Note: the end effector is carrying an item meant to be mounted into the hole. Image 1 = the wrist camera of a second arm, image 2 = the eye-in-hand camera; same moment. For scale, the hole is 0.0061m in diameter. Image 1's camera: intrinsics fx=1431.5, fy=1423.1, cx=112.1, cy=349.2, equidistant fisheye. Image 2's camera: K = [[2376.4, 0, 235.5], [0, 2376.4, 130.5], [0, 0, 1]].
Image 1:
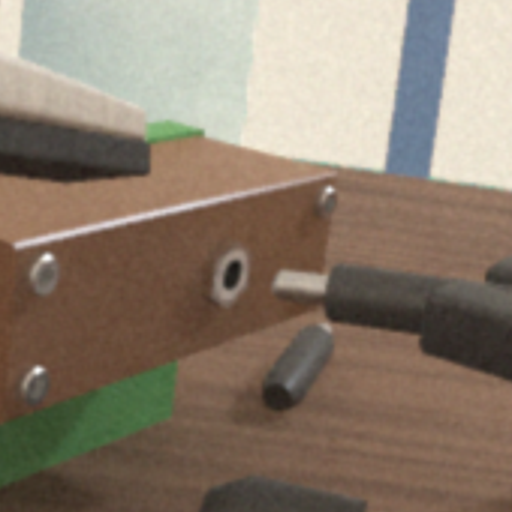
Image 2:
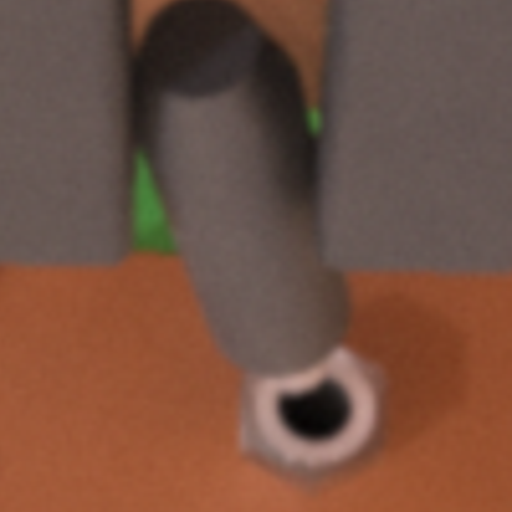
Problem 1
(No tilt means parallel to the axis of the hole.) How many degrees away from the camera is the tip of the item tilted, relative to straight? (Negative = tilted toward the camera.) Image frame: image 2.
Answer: 8°
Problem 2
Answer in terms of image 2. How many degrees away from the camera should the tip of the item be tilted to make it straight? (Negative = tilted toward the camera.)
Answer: -8°
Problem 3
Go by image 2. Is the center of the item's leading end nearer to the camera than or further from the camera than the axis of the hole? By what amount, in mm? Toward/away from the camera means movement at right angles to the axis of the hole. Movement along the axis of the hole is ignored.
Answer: nearer, 0.4 mm
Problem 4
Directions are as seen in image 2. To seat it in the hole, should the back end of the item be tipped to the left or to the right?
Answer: right
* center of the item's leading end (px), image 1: (277, 284)
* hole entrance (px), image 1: (232, 274)
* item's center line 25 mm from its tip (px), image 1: (410, 303)
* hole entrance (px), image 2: (314, 407)
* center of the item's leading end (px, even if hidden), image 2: (295, 361)
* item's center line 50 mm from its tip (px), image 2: (204, 63)
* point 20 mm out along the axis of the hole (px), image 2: (335, 289)
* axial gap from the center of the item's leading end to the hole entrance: 8.3 mm
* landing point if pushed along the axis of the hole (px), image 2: (287, 407)
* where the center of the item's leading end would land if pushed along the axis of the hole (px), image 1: (239, 272)
